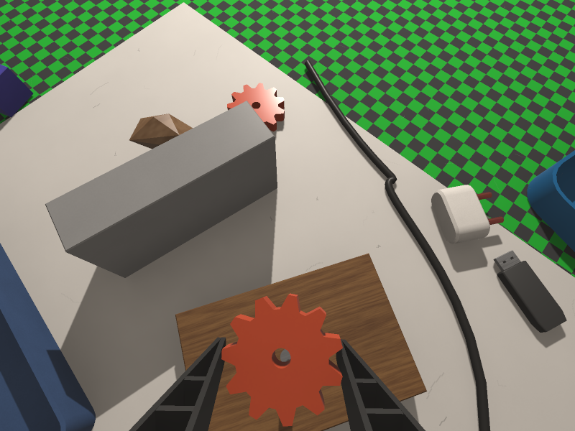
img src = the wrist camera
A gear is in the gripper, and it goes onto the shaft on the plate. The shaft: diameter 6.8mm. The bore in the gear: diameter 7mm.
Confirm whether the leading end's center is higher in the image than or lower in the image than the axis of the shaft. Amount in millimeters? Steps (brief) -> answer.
Leading end at [283, 352], shaft at [288, 356]
Gap along the axis ≈ 11.8 mm
Pushed straight on, it lands at [284, 352]
Its miss has a component of 4.9 px toward the top of the picture
Scale that way ≈ 2.54 px/mm
Offset = 4.9 / 2.54 = 1.9 mm
Final answer: Higher, 1.9 mm
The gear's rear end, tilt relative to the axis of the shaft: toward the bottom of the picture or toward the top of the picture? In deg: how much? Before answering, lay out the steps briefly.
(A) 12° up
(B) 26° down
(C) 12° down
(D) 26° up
Leading end at [283, 352]
10 mm back along its center line: [281, 358]
If it were straight, that would be at [283, 352]
The difference has a component of 6.0 px toward the bottom of the picture
At about 2.97 px/mm, that's 6.0 / 2.97 = 2.0 mm
Its rear end leans asin(2.0 / 10) = 12° that way, so its leading end points toward the top of the picture
Final answer: C
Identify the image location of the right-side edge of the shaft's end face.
[296, 356]
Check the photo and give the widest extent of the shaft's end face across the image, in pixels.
17 px
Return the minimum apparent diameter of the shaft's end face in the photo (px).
16 px
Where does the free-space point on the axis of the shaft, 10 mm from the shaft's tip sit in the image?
[288, 357]
